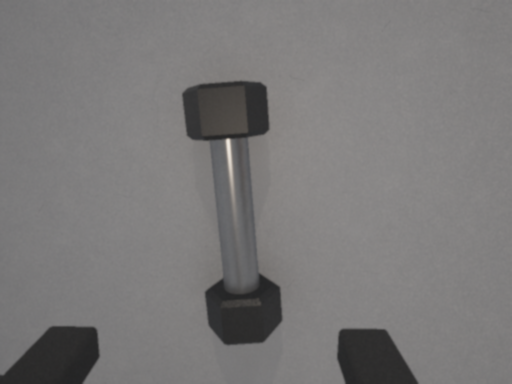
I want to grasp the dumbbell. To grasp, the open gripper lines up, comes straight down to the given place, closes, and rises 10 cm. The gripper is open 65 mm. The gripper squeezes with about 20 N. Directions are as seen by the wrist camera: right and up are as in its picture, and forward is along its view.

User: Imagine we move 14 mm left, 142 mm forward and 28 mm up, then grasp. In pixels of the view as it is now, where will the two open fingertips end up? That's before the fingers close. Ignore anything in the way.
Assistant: (170, 211) and (268, 212)

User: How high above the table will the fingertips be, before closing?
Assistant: 18 mm

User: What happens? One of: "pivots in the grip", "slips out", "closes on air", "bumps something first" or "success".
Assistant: success
